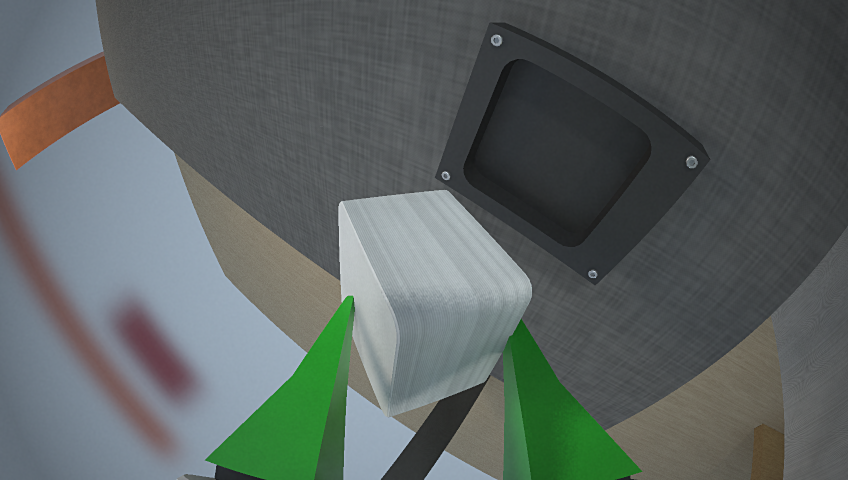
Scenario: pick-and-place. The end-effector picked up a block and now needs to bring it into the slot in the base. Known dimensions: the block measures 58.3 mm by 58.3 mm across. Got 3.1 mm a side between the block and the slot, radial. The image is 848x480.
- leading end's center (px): (464, 288)
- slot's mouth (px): (548, 160)
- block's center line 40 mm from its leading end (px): (363, 313)
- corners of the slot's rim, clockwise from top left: (509, 51), (660, 143), (573, 253), (458, 177)
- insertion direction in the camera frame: [0.54, -0.55, 0.64]
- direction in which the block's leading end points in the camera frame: [0.90, -0.15, 0.41]
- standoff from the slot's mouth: 45.1 mm
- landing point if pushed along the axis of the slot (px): (508, 227)
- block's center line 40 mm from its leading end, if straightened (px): (404, 367)

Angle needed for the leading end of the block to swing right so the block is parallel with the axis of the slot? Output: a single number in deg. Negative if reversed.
-33

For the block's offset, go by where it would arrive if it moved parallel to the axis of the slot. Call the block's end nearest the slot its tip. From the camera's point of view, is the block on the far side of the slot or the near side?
The far side

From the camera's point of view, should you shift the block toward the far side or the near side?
The near side

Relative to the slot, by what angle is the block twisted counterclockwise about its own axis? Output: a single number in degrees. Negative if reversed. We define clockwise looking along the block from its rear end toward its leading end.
14

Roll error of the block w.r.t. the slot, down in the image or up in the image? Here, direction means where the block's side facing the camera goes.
up
